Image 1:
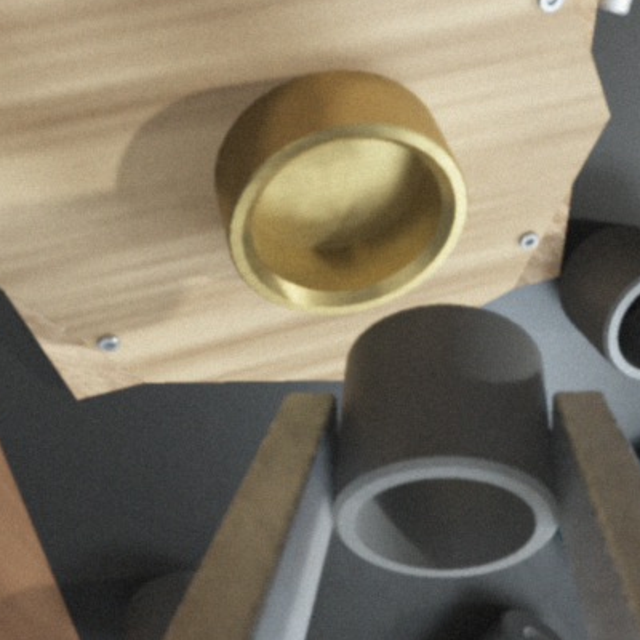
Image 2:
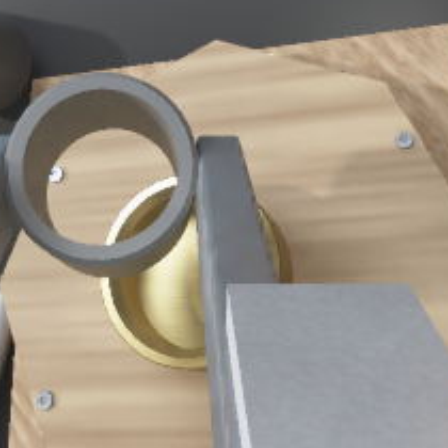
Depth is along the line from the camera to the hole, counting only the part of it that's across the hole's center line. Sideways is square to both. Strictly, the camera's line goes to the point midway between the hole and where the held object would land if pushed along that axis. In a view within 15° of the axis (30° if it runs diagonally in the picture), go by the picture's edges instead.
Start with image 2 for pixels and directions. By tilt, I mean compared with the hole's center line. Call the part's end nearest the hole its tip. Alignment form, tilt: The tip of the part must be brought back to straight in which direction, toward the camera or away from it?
The tip must be brought back 17° toward the camera.
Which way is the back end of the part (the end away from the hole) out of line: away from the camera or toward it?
Toward it
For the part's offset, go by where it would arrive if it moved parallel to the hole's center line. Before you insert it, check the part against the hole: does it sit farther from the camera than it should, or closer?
Farther
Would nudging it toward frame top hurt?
Yes
